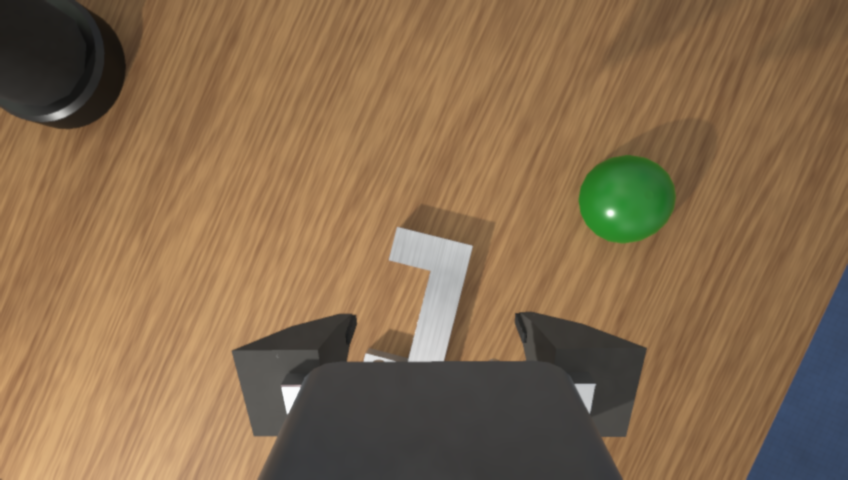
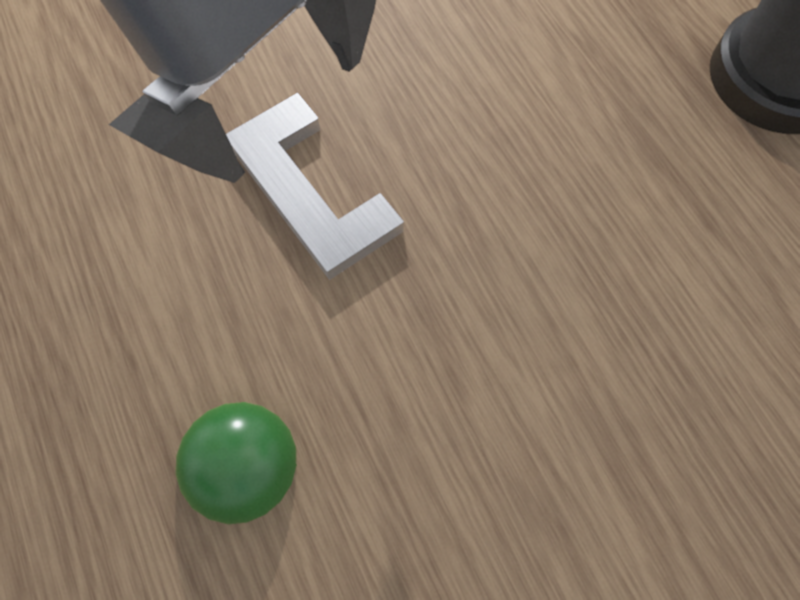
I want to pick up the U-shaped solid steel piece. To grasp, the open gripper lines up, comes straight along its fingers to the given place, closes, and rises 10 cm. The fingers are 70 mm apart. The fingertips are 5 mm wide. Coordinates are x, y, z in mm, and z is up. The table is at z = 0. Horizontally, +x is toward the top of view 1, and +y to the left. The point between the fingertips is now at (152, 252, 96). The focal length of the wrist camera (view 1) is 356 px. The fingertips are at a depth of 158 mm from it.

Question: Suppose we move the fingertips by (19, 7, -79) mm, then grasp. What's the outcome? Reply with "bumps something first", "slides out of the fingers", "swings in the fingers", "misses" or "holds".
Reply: misses

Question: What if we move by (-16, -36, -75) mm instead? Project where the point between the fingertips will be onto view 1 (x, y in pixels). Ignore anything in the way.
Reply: (489, 316)

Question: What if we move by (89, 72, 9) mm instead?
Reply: (263, 110)
